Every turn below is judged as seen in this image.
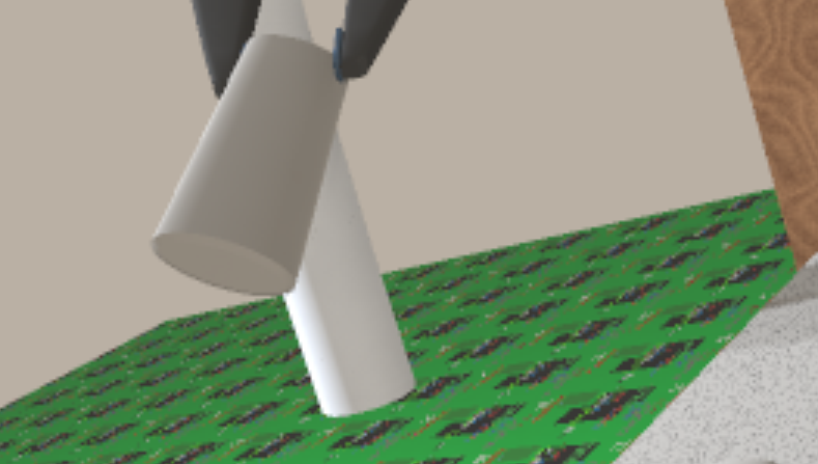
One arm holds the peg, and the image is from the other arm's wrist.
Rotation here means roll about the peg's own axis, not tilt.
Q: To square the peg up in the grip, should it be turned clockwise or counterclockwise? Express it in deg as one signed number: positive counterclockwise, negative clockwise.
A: 28
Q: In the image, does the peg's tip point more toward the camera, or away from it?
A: toward
